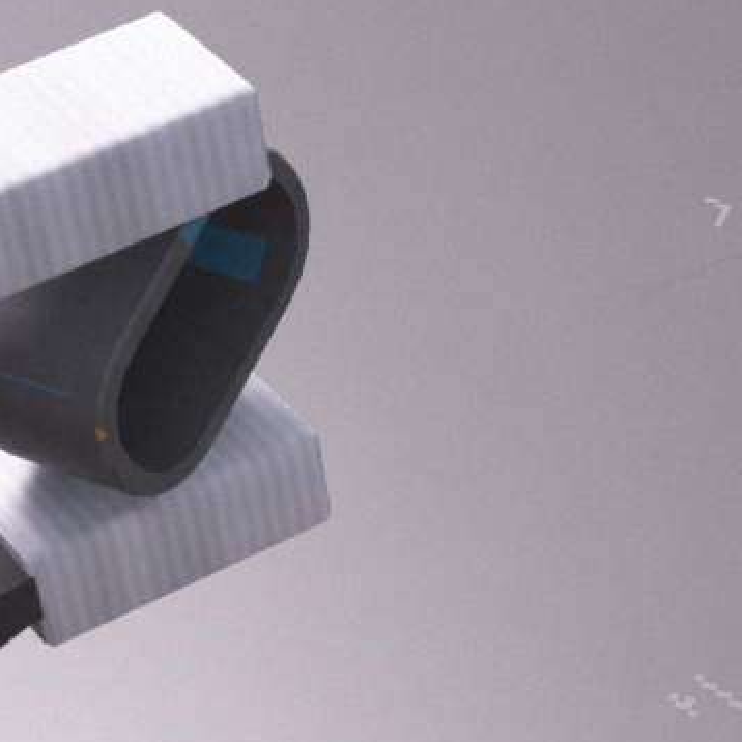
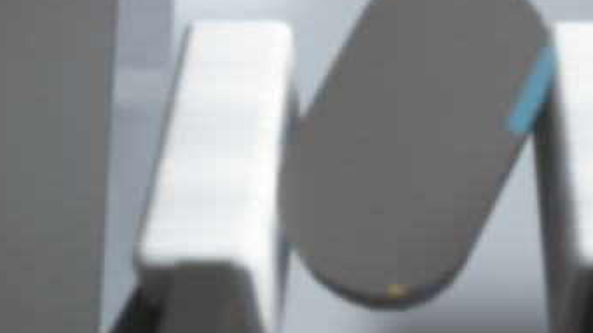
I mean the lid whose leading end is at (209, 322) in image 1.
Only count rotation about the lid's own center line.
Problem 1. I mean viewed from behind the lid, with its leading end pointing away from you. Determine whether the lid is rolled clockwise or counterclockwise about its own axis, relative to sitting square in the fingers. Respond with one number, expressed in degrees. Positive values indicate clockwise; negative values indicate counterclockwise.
+26.5
